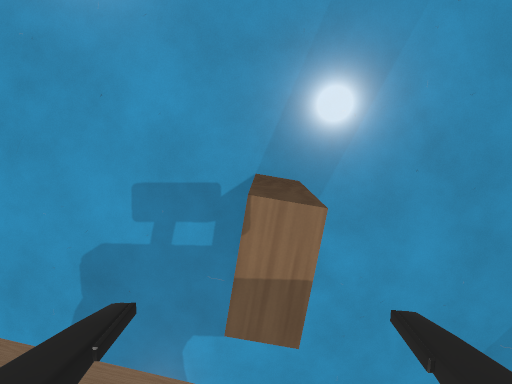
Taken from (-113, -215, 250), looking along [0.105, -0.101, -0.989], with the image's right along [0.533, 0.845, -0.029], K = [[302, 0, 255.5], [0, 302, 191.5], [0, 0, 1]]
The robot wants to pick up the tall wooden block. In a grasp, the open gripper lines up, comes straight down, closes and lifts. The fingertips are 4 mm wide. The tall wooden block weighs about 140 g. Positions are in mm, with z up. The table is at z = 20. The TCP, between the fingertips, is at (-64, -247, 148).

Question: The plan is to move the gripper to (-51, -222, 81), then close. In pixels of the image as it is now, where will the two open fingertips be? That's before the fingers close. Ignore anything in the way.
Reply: (231, 244) and (391, 248)

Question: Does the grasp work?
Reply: Yes.

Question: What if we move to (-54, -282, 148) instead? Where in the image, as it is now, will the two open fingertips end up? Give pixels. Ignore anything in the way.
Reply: (77, 371) and (319, 380)
